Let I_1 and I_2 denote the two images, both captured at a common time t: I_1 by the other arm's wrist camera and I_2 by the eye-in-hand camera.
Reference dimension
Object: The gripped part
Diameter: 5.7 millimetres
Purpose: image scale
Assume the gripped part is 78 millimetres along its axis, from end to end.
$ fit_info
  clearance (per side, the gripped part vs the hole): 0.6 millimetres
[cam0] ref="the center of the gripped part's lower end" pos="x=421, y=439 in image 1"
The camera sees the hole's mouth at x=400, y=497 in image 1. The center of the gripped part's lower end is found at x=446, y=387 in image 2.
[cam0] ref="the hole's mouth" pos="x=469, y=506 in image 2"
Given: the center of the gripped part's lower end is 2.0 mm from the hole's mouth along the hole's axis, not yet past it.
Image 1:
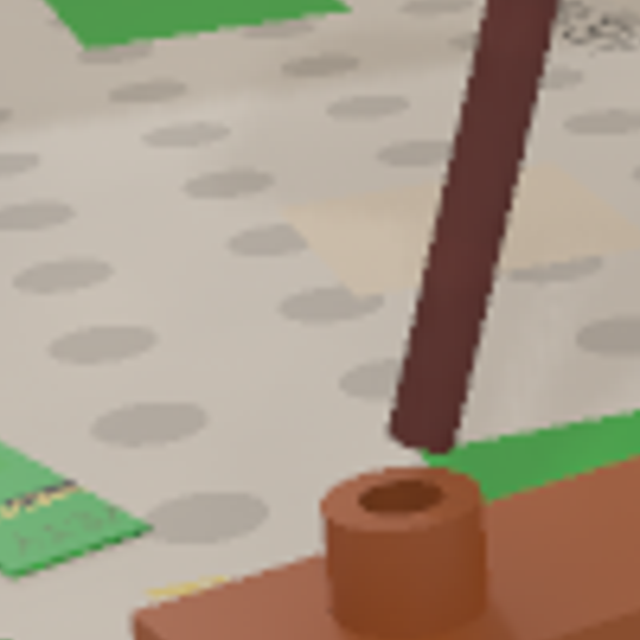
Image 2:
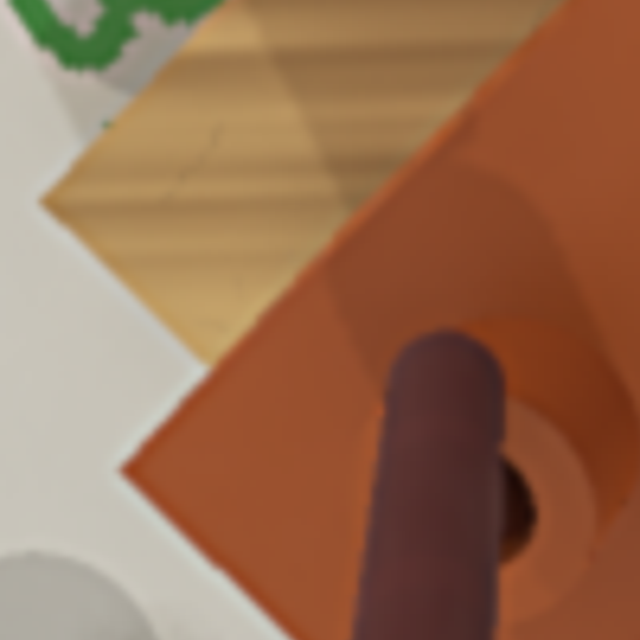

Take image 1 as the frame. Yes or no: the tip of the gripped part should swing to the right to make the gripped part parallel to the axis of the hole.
Yes
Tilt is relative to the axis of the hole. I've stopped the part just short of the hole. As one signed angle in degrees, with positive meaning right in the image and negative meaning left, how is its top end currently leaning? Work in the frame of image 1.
17.1°
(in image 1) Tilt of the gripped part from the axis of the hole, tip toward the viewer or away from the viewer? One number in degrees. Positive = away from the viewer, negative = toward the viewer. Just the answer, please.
-1.5
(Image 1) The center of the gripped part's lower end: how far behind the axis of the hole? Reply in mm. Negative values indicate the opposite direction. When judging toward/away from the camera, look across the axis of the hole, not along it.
7
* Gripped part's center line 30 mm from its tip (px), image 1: x=502, y=89
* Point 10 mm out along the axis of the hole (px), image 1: x=390, y=380
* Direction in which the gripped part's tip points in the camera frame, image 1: [-0.22, 0.95, 0.23]
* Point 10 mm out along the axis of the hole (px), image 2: x=407, y=594
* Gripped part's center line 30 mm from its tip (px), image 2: x=428, y=593
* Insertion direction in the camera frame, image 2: [0.31, -0.29, 0.91]
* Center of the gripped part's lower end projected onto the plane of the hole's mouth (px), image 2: x=458, y=371
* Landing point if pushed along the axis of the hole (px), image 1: x=423, y=462
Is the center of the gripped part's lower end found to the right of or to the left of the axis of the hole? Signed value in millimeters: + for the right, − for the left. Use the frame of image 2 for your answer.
-1
